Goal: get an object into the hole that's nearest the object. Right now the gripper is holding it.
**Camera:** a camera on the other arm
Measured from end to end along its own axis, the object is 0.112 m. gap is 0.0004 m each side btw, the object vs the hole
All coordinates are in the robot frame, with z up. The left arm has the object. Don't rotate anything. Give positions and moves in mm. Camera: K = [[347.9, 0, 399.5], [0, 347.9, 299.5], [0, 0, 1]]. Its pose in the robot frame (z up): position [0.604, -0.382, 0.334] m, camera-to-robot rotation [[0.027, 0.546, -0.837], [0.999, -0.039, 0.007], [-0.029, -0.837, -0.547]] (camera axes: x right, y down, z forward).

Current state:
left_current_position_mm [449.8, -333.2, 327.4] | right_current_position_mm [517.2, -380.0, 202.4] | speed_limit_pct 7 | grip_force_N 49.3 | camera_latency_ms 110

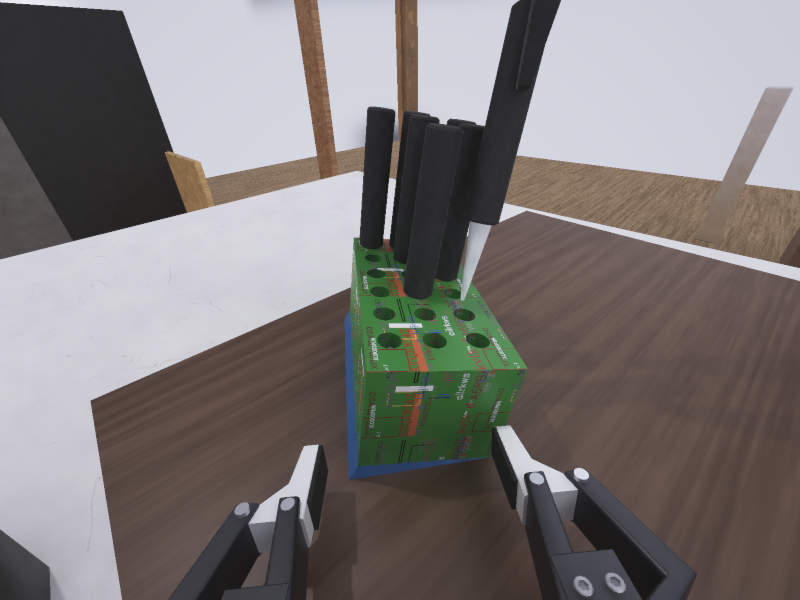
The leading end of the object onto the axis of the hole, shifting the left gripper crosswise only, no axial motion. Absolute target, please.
[453.6, -331.6, 327.2]
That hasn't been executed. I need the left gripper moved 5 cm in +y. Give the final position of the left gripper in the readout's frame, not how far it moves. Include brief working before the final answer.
Now at [449.8, -333.2, 327.4]
Move by [0.0, 50.0, 0.0]
x: 449.8 + 0.0 = 449.8
y: -333.2 + 50.0 = -283.2
z: 327.4 + 0.0 = 327.4
Final answer: [449.8, -283.2, 327.4]
